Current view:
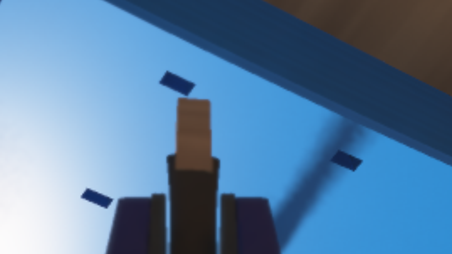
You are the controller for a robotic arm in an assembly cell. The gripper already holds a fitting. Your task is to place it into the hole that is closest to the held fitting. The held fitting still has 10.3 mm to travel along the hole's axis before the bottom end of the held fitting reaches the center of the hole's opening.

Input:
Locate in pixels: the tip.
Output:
(193, 104)

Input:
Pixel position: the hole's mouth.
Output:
(177, 83)

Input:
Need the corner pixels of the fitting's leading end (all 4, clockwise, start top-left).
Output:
(177, 96), (210, 99), (208, 111), (176, 109)

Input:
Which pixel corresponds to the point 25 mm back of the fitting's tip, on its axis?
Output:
(193, 242)

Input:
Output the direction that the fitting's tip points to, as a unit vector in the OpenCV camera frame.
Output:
[0.00, -0.41, 0.91]

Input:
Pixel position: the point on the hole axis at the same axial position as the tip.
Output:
(176, 127)

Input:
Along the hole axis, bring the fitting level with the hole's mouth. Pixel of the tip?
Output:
(193, 61)

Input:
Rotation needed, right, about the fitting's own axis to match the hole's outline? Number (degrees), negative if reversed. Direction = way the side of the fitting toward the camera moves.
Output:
24.2

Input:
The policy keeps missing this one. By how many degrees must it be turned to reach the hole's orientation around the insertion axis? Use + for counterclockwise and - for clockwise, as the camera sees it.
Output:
-24.2°

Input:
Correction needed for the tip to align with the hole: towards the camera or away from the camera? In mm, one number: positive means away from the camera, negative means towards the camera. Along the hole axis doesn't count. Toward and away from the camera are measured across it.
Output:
4

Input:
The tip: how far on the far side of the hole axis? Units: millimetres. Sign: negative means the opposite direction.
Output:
-4

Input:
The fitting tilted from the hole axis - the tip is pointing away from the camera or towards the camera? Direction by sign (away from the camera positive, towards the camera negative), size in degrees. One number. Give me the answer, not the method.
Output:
0.0

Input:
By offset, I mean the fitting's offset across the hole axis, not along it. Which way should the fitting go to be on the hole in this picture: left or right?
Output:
left

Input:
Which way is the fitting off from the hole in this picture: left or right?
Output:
right

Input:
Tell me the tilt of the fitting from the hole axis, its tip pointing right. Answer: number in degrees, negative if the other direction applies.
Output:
0.0
